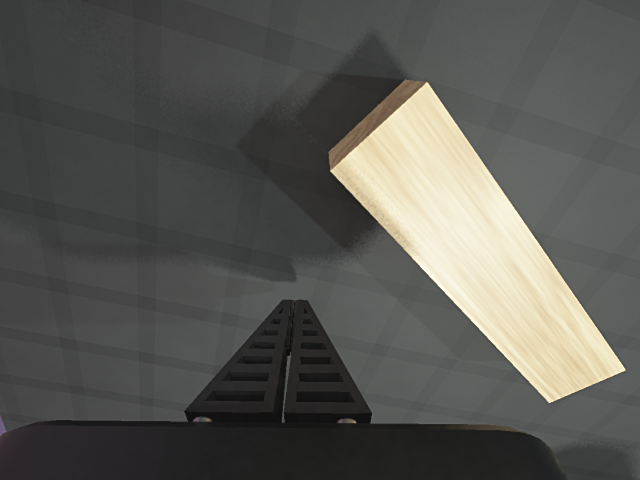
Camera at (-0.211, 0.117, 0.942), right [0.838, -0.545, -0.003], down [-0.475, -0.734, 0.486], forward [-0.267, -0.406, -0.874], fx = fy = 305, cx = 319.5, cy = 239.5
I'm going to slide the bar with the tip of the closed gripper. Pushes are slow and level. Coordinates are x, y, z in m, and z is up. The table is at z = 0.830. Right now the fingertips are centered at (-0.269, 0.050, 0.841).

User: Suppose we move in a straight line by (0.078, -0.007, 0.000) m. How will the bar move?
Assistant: It slides, and turns clockwise by about 20° (seen from above).
